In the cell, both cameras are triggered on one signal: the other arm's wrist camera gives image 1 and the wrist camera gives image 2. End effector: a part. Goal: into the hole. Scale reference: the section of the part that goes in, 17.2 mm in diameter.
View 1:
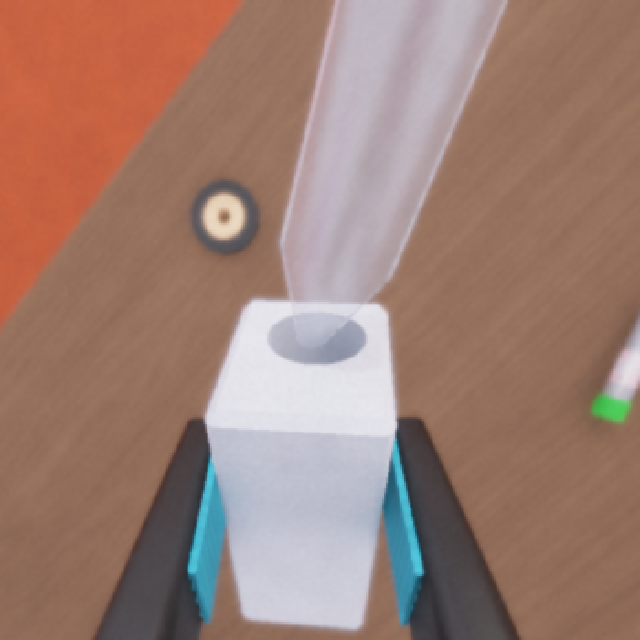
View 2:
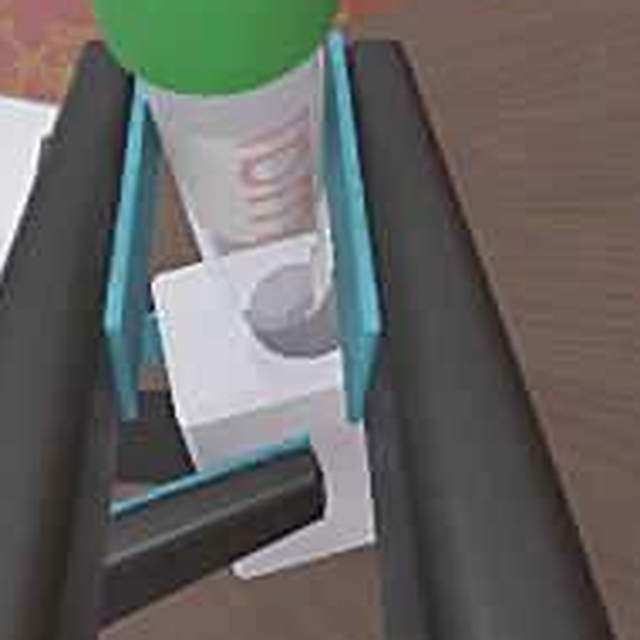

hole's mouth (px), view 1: (316, 336)
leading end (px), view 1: (309, 341)
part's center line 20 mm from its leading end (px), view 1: (346, 226)
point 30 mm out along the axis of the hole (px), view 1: (319, 143)
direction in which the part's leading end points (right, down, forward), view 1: [-0.23, 0.67, 0.71]
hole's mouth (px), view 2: (302, 308)
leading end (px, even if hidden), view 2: (277, 305)
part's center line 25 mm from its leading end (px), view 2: (266, 245)
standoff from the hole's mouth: 1.3 mm
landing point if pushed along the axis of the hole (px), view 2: (278, 310)
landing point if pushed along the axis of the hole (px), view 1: (309, 347)
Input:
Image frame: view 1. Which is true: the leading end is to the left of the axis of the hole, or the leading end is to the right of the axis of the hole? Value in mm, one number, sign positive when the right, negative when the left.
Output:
-1.2
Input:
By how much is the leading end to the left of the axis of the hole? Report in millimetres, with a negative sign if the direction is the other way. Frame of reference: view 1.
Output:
1.2
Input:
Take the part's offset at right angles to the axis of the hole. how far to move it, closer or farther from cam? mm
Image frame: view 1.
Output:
farther, 3.7 mm
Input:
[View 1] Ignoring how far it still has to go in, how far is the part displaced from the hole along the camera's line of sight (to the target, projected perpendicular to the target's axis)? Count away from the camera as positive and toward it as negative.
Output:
-3.7 mm
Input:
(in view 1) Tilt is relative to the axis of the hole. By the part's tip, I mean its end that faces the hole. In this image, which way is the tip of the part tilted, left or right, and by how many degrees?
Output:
Left, 15 degrees
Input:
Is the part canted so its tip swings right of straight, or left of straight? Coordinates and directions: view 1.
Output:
Left
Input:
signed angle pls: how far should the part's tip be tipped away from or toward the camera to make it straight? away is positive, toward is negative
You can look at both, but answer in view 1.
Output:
-3°
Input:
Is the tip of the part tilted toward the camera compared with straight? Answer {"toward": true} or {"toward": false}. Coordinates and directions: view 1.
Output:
{"toward": false}
